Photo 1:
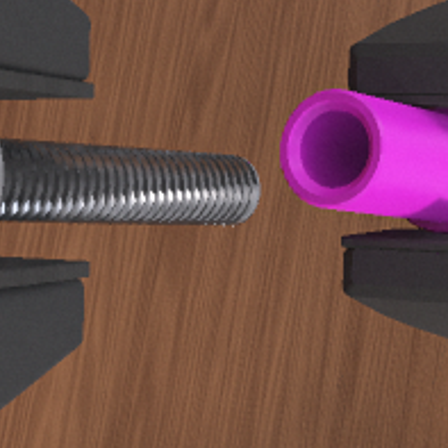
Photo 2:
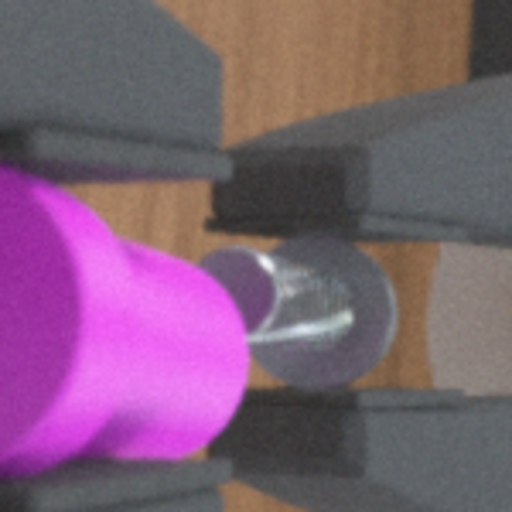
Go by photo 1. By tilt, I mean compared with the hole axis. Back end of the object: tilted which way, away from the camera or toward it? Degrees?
Away from the camera, 3°

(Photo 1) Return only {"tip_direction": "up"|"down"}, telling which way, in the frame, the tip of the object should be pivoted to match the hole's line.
{"tip_direction": "down"}

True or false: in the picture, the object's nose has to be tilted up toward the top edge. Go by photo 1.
False

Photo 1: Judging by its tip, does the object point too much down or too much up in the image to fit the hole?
up

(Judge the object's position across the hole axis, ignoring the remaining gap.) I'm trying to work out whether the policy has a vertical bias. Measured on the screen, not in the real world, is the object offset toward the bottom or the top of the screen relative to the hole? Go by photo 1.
Bottom

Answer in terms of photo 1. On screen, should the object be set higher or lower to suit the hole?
higher

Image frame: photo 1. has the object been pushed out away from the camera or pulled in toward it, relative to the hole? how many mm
pulled in toward the camera, 1 mm

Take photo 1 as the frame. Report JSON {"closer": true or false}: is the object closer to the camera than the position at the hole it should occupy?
{"closer": true}

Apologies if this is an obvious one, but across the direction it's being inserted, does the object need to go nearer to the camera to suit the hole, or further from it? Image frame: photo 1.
further
